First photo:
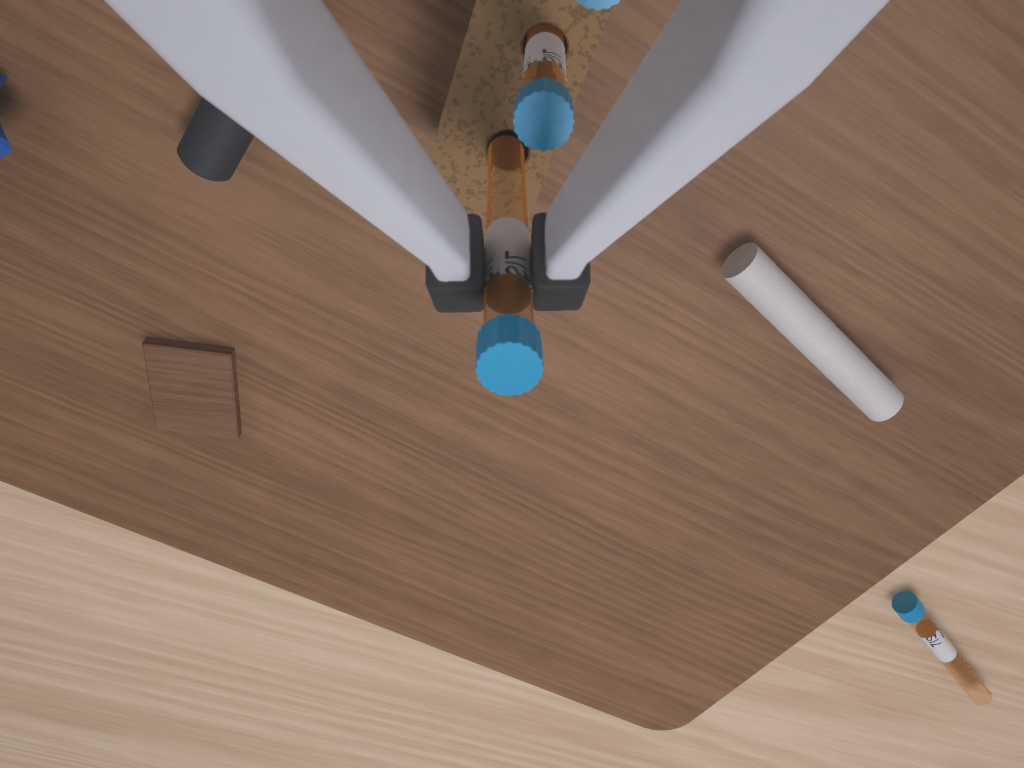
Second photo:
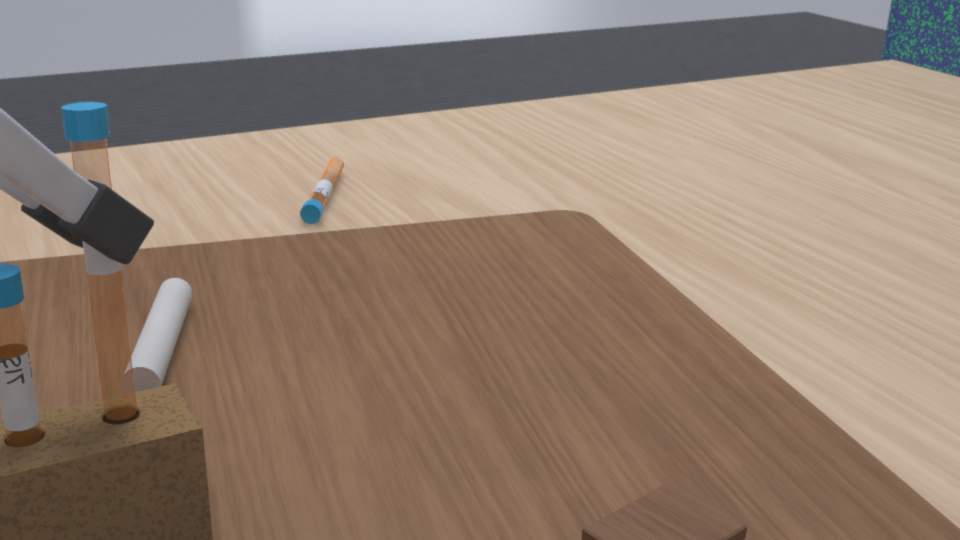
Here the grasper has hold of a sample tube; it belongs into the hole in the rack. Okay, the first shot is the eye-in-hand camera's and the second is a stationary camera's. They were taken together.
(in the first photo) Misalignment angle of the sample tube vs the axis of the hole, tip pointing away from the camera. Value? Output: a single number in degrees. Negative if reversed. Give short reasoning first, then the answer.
Tip at (505, 151)
50 mm back along its center line: (507, 259)
If it were straight, that would be at (494, 251)
The difference has a component of 6.4 px further from the camera
At about 4.8 px/mm, that's 6.4 / 4.8 = 1.3 mm
Its tail end leans asin(1.3 / 50) = 1° that way, so its tip points nearer to the camera
=> -1
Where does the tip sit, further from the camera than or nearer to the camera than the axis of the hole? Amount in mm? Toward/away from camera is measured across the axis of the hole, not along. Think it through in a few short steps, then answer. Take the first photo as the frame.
The first photo: tip at (505, 151), hole at (507, 151)
The second photo: tip at (121, 413), hole at (120, 414)
Let g be the gap along the axis, d the offset away from the first photo's camera, and s the offset to the right in the first photo
s ≈ -0.5 mm
In the first photo it looks 0.0 mm out along the axis: 0.36 g + 0.93 d = 0.0
In the second photo it looks 0.1 mm out along the axis: 0.87 g + 0.18 d + 0.45 s = 0.1
Solving: g = 0.4 mm, d = -0.2 mm
=> 0.2 mm nearer
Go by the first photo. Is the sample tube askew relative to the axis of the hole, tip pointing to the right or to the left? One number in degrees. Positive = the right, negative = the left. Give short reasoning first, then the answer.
Tip at (505, 151)
50 mm back along its center line: (507, 259)
If it were straight, that would be at (494, 251)
The difference has a component of 14.4 px to the right
At about 5.38 px/mm, that's 14.4 / 5.38 = 2.7 mm
Its tail end leans asin(2.7 / 50) = 3° that way, so its tip points to the left
=> -3
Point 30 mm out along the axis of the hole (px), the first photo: (501, 205)
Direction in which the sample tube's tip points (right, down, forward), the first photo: [-0.02, -0.62, 0.78]
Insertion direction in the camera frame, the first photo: [0.03, -0.60, 0.80]
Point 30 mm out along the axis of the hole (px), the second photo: (108, 313)
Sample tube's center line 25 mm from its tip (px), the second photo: (110, 328)
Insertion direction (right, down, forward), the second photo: [-0.02, 0.92, 0.39]
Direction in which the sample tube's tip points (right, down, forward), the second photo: [0.00, 0.94, 0.34]
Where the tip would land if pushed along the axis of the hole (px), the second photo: (121, 415)
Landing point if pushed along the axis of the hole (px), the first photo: (505, 150)
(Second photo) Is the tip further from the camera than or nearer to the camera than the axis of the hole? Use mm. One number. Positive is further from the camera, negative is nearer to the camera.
-0.5
